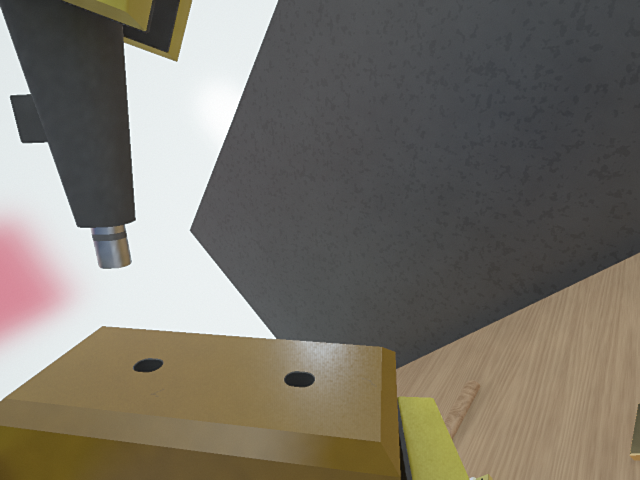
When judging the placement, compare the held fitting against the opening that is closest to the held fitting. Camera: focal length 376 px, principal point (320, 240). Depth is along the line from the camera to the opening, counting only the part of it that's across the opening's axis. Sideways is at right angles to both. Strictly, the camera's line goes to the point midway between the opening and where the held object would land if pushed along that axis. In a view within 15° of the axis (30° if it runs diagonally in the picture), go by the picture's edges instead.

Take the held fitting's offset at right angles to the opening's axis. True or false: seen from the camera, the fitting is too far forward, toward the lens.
True
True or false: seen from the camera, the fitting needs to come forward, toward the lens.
False
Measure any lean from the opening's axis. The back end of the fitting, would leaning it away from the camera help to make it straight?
No
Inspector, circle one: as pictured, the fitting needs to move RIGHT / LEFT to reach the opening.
Right
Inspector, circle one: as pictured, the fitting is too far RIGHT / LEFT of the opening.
Left
